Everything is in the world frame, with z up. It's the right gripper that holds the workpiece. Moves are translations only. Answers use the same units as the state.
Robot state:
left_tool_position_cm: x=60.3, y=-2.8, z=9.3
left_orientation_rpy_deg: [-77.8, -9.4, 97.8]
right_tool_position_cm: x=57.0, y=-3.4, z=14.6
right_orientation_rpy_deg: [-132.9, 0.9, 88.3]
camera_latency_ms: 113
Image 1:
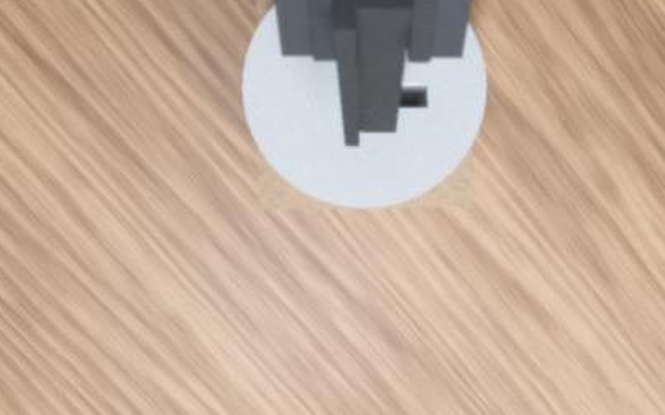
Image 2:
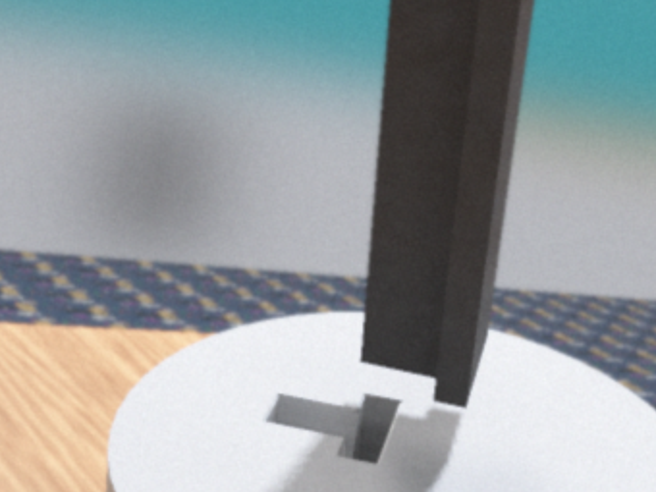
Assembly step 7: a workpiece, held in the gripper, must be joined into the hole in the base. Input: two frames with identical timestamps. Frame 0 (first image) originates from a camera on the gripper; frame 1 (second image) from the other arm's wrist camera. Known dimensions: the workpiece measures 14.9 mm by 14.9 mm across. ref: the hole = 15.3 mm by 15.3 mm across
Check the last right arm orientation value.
[-132.9, 0.9, 88.3]
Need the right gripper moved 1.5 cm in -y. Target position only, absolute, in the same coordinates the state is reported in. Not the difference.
x=57.0, y=-4.9, z=14.6
